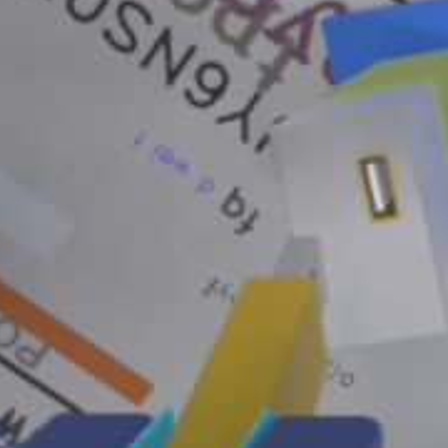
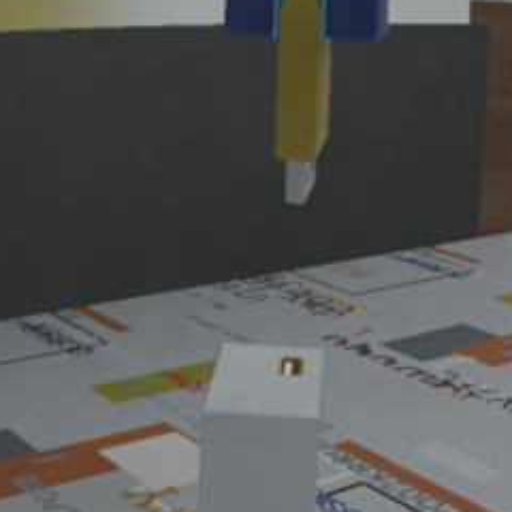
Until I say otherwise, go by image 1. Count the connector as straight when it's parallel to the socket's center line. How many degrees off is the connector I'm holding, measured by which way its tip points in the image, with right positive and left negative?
-3°
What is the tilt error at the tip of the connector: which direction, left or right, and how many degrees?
Left, 3°
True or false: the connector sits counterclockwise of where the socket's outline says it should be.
False.
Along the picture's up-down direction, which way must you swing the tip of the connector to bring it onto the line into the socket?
Downward
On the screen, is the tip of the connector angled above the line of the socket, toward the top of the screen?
Yes
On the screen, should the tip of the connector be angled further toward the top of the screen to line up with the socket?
No
